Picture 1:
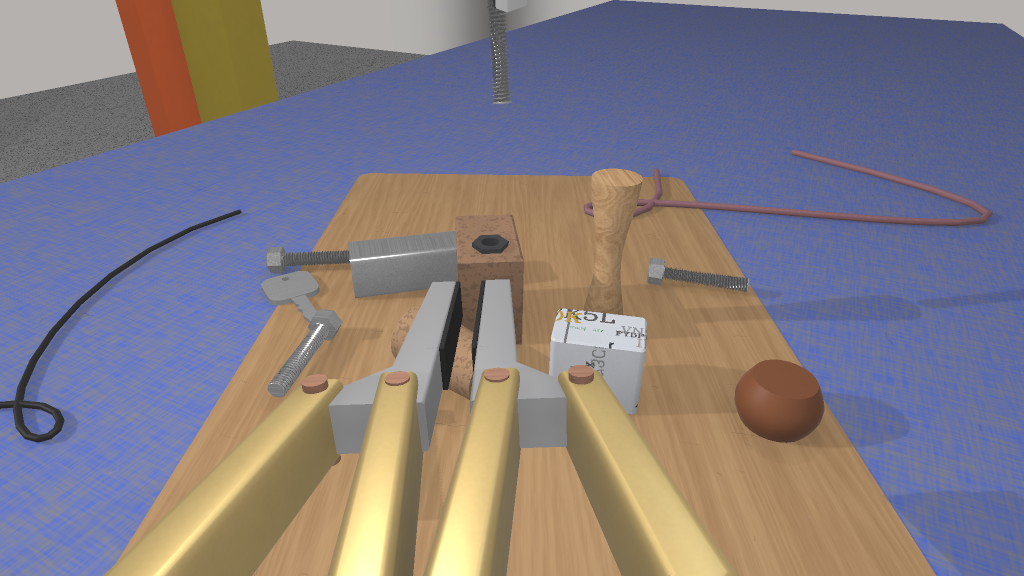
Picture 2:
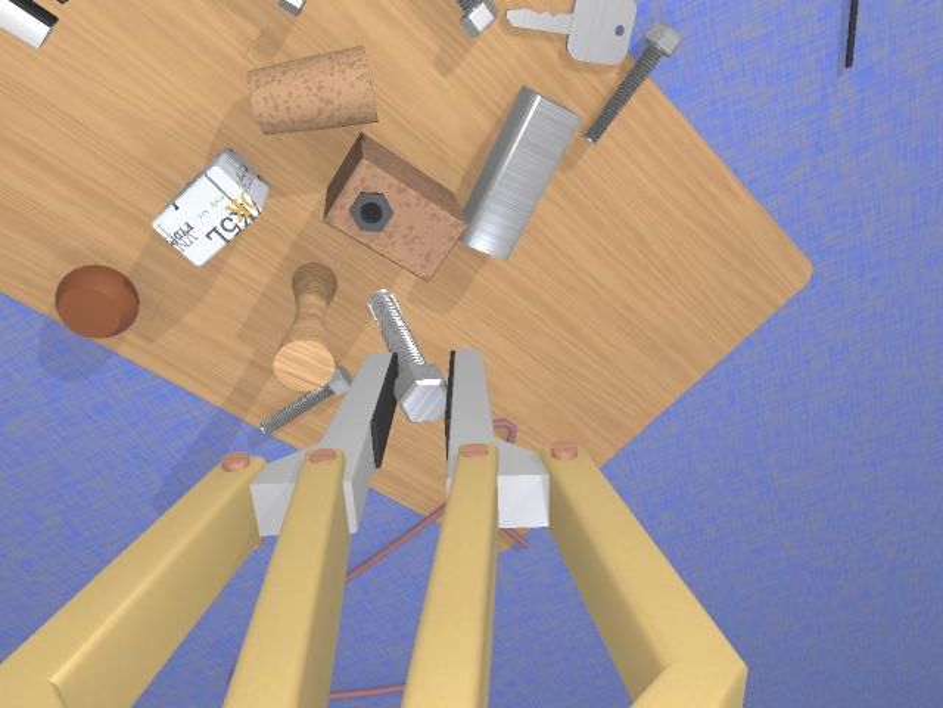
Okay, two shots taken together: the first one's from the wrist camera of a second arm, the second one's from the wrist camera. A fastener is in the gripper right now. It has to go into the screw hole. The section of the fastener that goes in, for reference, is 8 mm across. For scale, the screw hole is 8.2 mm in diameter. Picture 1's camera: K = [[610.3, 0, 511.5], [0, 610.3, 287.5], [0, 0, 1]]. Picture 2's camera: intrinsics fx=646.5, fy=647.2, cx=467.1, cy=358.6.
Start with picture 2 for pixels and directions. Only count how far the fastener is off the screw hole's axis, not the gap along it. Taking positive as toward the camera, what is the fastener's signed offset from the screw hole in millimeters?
-7.6 mm
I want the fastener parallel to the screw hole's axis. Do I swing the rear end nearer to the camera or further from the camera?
Nearer
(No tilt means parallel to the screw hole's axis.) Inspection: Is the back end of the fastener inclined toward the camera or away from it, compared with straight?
The back end is inclined 4° away from the camera.
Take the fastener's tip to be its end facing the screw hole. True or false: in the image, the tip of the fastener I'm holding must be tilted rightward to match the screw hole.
True
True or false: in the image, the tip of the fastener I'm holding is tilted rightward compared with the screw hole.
False
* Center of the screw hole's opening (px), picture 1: x=490, y=241
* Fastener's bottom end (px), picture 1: x=502, y=103
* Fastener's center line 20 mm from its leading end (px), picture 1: x=499, y=49
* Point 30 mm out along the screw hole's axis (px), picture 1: x=489, y=177
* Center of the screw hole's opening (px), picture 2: x=371, y=213
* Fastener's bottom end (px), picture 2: x=381, y=300
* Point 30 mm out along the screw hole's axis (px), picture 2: x=373, y=241
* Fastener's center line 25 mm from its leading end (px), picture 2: x=401, y=344
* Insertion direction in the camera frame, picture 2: [-0.15, -0.51, 0.85]
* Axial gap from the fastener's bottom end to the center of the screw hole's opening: 59.3 mm
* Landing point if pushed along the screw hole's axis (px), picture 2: x=375, y=232
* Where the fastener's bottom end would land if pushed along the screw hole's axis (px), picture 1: x=501, y=236
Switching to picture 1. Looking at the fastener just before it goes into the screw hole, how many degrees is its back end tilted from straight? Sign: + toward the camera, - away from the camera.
-10°
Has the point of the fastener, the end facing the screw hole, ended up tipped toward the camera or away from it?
Toward the camera
